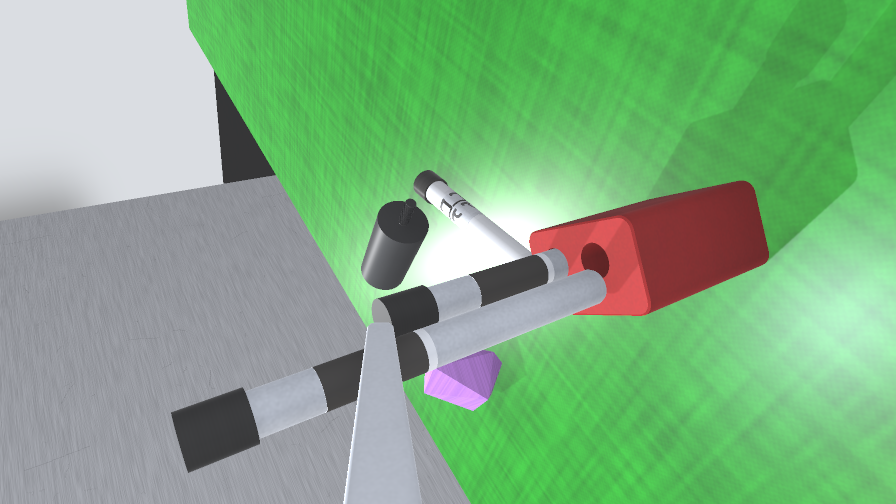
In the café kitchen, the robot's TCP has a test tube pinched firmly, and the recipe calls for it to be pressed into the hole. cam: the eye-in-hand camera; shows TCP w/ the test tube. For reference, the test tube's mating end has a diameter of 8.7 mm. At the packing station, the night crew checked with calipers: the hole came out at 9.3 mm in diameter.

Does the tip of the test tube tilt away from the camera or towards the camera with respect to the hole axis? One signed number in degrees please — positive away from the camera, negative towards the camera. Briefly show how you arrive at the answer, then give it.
If it were straight, the test tube would be seen about 48° from end-on
It's seen about 50° from end-on
Its tail end leans 50 - 48 = 2° away from the camera, so its tip points towards the camera
Final answer: -2
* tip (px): (594, 285)
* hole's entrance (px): (594, 261)
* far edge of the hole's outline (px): (582, 265)
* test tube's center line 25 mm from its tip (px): (511, 317)
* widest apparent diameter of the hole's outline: 38 px
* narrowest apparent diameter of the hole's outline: 26 px
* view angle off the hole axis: 47°
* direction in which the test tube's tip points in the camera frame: [0.86, -0.25, 0.45]
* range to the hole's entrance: 14.5 cm
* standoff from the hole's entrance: 3.1 mm
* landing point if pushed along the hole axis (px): (603, 282)
